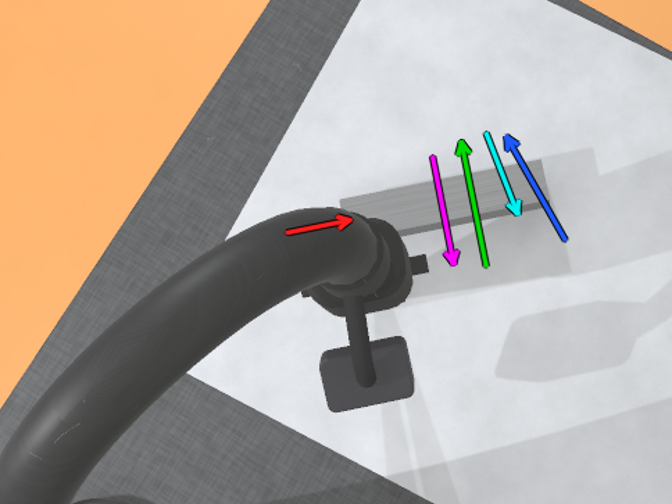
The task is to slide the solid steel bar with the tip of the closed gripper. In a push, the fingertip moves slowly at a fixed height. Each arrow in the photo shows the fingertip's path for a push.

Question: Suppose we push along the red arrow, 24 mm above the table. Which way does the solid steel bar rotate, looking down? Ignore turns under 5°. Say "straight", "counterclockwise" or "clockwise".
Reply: straight
